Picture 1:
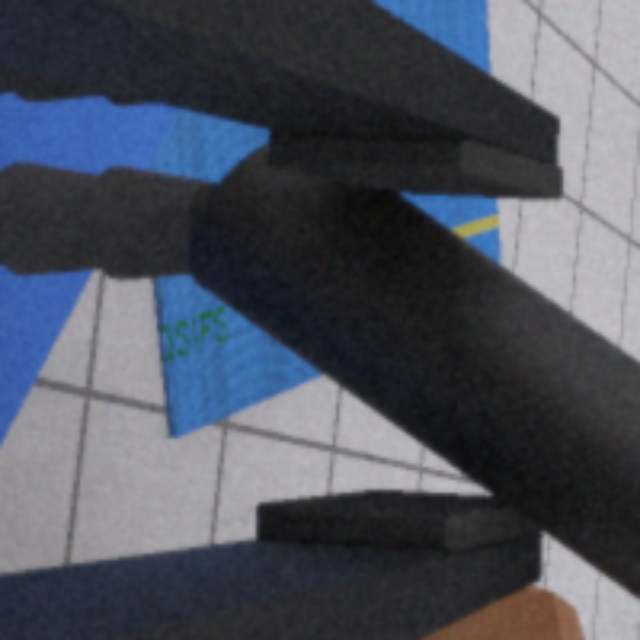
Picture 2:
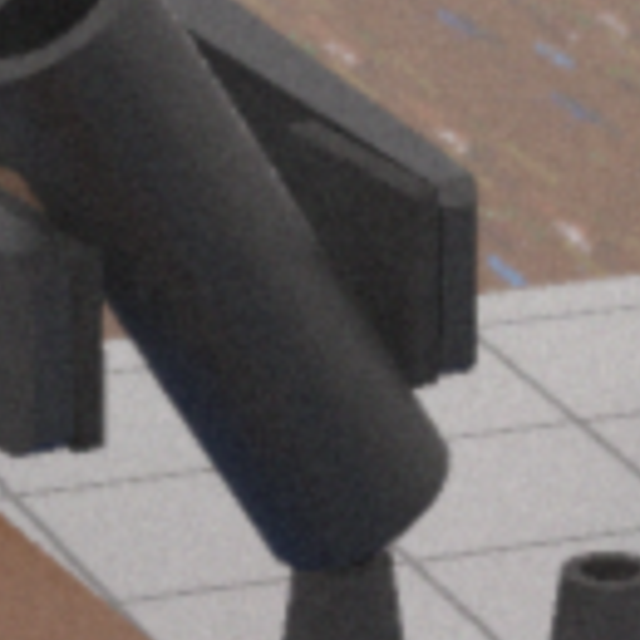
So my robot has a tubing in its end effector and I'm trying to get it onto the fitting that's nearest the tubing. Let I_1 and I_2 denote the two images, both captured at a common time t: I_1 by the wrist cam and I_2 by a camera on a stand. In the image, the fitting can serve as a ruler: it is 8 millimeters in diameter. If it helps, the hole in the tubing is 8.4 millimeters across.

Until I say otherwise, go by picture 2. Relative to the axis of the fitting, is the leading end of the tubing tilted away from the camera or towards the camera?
Away
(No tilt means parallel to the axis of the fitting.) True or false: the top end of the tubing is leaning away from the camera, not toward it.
False
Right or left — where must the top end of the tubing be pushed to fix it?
It must be pushed to the right.
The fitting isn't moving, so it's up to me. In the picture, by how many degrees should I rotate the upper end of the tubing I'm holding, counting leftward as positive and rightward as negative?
-28°
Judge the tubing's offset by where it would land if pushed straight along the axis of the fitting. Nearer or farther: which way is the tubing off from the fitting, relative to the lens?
Farther
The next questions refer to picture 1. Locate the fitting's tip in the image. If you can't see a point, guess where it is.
(212, 227)
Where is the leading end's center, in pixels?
(259, 210)
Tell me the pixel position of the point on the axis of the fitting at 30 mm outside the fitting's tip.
(632, 246)
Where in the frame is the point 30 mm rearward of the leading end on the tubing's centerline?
(604, 454)
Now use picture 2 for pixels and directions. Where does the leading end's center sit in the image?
(360, 501)
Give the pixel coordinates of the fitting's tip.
(343, 555)
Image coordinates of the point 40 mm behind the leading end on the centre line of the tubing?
(45, 15)
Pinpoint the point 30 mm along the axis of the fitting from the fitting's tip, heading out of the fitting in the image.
(342, 97)
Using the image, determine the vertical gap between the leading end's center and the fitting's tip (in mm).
3.4 mm
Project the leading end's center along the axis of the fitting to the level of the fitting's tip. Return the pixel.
(360, 551)
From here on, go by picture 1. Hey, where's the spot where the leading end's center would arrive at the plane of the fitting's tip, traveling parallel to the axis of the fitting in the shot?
(213, 208)
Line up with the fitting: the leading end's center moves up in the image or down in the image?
Down
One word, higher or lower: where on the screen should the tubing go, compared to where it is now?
lower
